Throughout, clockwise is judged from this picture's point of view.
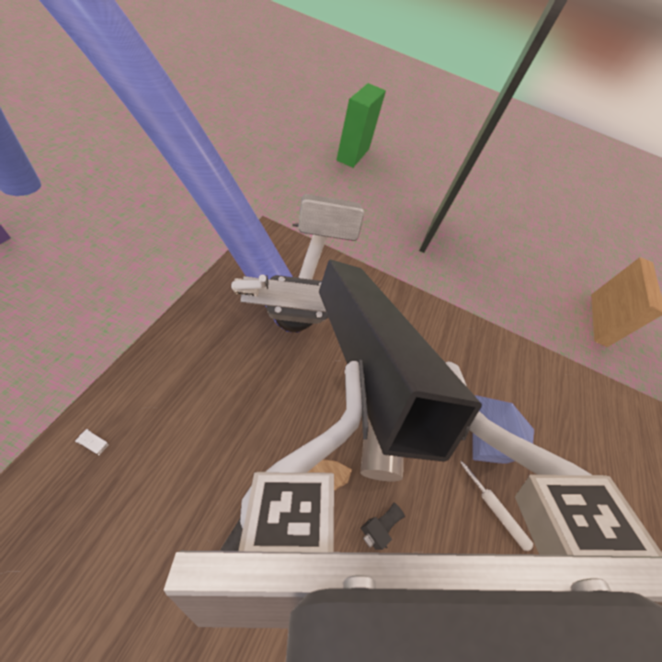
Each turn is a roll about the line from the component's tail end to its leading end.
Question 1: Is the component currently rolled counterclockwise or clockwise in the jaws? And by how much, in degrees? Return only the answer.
Clockwise, 18.2°

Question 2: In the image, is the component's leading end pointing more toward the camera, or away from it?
Away
